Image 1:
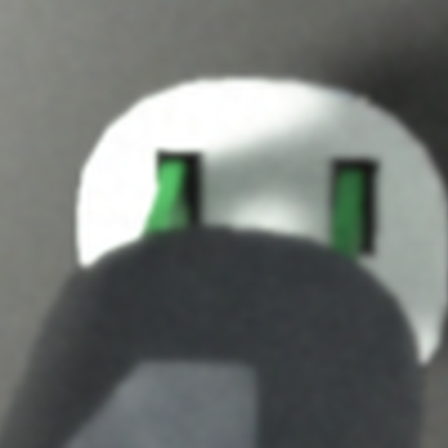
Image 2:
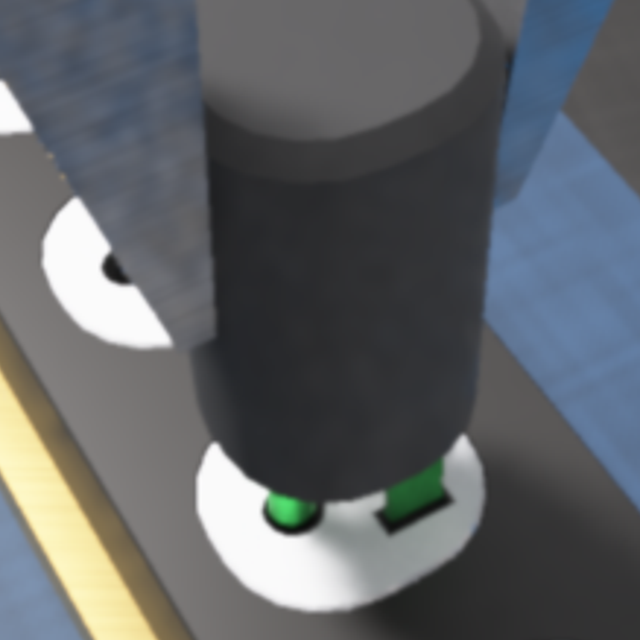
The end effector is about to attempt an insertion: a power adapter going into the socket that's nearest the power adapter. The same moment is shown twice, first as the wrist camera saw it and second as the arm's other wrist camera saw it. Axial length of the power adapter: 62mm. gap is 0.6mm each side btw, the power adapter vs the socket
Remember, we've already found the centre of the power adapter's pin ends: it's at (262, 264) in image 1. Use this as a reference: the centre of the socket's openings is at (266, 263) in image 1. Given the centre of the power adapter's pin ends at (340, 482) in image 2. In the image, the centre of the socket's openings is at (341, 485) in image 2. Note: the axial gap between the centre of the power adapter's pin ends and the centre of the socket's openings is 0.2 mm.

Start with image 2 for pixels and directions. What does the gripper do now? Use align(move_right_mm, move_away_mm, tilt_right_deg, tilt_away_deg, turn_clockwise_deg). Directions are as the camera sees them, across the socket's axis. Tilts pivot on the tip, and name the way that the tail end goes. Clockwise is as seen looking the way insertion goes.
align(0.1, -0.2, 0, 0, 0)
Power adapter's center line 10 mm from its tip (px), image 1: (246, 337)
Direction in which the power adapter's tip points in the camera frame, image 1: [-0.05, -0.45, 0.89]
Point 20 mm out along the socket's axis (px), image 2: (337, 372)
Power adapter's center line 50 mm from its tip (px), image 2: (327, 145)
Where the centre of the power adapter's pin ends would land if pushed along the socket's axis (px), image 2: (340, 483)
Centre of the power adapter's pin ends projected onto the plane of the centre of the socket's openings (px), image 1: (263, 263)
